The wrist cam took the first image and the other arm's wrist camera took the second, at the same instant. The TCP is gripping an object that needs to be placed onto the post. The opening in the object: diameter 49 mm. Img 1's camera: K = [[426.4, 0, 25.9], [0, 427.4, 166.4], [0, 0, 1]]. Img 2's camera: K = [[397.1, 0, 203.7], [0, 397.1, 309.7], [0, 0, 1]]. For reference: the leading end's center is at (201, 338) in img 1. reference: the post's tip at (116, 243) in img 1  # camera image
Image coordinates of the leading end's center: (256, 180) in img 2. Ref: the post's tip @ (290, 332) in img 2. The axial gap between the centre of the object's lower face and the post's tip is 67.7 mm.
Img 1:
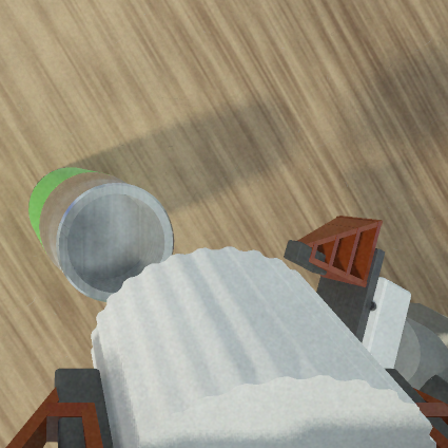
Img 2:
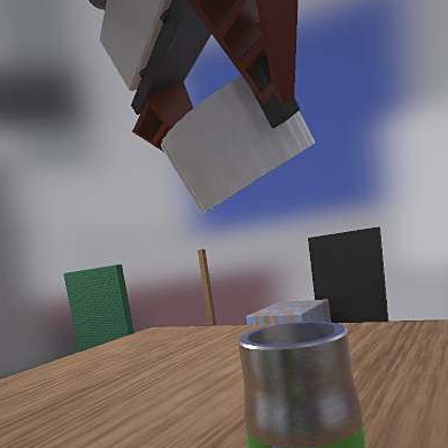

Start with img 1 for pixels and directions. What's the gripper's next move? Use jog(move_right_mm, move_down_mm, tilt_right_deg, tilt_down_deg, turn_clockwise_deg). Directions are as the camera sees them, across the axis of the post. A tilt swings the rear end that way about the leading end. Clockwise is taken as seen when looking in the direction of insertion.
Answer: jog(-1.1, -8.4, 4, -23, 0)
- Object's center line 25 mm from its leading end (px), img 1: (251, 443)
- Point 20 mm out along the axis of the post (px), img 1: (132, 255)
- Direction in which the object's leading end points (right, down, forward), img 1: [0.00, -0.42, 0.91]
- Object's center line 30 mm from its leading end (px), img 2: (219, 113)
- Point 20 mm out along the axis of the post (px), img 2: (285, 289)
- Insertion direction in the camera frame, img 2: [0.15, 0.98, 0.14]
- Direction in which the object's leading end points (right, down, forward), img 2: [0.52, 0.83, 0.20]
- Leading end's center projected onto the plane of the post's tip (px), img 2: (276, 337)
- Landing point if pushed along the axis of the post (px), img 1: (118, 264)

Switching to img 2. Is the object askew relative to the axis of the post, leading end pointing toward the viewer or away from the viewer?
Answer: Away

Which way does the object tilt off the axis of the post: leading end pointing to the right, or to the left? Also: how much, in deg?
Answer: Right, 22°

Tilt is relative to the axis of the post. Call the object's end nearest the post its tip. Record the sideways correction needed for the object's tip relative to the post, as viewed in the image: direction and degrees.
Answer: Left, 22°
